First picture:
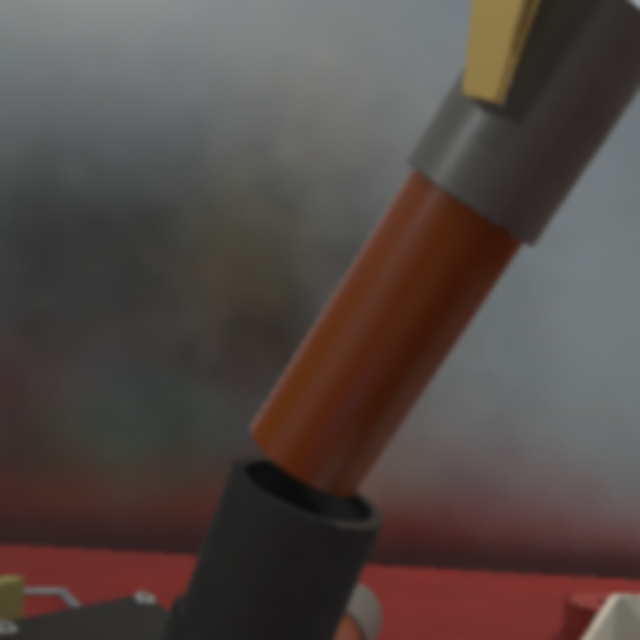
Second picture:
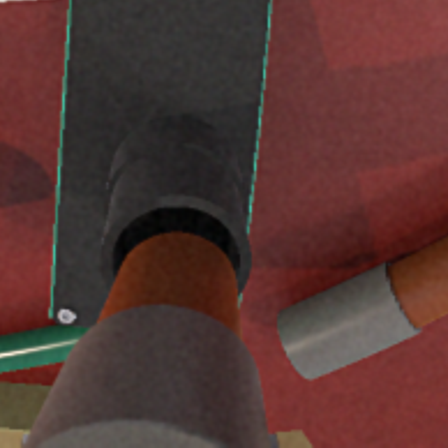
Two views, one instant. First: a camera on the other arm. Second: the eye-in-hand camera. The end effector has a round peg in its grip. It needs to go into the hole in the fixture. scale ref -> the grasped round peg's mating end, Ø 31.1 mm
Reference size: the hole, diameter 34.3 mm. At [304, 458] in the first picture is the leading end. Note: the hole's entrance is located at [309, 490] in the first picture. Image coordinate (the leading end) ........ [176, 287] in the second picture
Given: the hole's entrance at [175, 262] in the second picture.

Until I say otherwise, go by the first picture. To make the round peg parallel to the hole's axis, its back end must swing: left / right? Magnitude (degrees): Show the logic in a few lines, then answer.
Leading end at [304, 458]
50 mm back along its center line: [413, 290]
If it were straight, that would be at [377, 270]
The difference has a component of 40.8 px right
At about 4.22 px/mm, that's 40.8 / 4.22 = 9.7 mm
Its back end leans asin(9.7 / 50) = 11° that way, so its leading end points left
Final answer: 11° left
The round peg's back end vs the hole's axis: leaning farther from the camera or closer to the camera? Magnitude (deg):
3° closer
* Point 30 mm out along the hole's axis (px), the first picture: [352, 380]
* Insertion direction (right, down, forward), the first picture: [-0.37, 0.89, 0.26]
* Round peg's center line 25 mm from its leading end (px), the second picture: [172, 315]
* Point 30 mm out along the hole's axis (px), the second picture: [176, 314]
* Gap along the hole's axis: 6.8 mm
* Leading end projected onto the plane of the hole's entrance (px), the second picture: [176, 276]
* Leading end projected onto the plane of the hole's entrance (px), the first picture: [294, 483]
